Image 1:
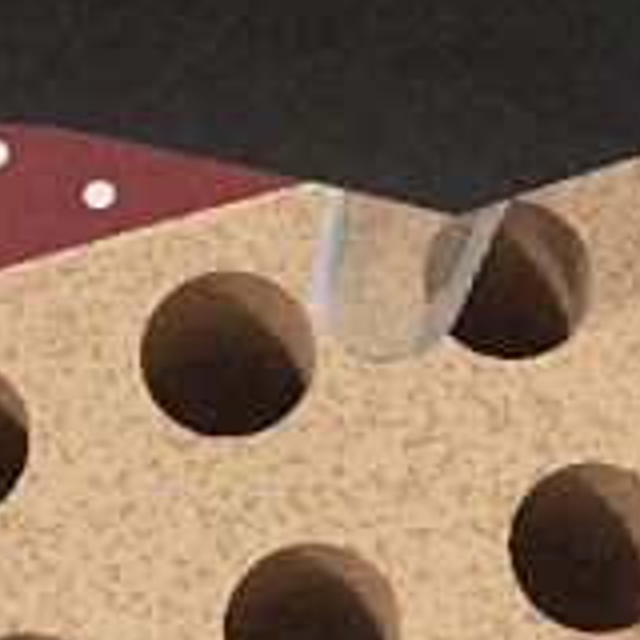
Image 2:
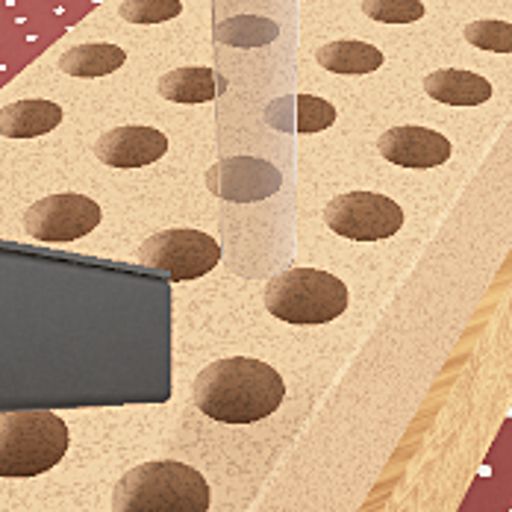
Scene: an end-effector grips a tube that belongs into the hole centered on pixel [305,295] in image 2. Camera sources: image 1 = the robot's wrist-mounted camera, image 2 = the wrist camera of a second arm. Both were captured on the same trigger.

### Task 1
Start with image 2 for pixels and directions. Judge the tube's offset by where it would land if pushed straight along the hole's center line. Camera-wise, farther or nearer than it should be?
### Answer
Nearer
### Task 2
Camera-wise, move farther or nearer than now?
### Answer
Farther
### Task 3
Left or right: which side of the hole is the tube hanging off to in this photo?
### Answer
left
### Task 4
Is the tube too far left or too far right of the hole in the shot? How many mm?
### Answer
Left, 8.0 mm
